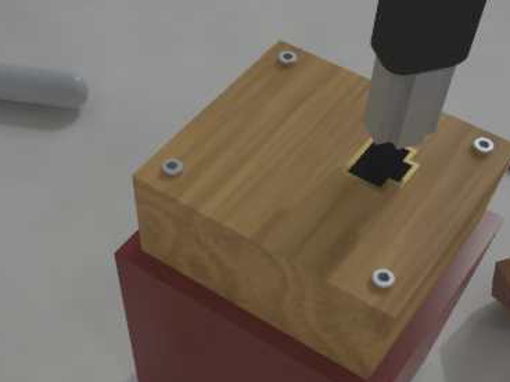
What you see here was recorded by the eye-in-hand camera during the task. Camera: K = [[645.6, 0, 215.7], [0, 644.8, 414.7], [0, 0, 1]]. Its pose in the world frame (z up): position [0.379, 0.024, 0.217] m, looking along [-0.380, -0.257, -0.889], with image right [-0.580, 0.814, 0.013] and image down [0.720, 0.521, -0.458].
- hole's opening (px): (379, 161)
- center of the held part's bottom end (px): (398, 128)
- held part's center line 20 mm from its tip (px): (425, 20)
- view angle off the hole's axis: 50°
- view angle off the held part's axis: 52°
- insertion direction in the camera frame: [-0.01, 0.46, 0.89]
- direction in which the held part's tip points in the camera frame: [0.03, 0.46, 0.89]
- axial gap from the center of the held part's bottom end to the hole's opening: 6.0 mm
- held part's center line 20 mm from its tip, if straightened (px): (431, 21)
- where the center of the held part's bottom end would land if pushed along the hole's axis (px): (390, 154)
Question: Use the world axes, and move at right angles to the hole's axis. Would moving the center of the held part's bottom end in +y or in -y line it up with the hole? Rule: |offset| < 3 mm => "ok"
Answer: ok
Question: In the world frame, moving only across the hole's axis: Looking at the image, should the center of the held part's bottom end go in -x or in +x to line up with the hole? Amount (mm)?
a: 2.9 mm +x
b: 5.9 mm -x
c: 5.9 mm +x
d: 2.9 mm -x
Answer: a
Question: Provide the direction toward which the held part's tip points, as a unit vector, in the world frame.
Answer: [-0.02, 0.04, -1.00]
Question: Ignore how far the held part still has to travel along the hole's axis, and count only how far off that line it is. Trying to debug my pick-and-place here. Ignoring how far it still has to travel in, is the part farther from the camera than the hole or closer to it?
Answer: Farther
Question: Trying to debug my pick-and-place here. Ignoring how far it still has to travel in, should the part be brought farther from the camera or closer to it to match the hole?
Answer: Closer
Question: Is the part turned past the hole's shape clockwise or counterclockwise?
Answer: clockwise
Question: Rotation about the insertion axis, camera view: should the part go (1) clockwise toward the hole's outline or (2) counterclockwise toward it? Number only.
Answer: 2
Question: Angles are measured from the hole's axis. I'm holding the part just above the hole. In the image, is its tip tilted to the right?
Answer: Yes
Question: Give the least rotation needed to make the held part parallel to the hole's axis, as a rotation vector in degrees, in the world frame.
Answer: [-2, -1, 0]
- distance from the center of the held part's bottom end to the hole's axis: 3.0 mm
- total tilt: 2°
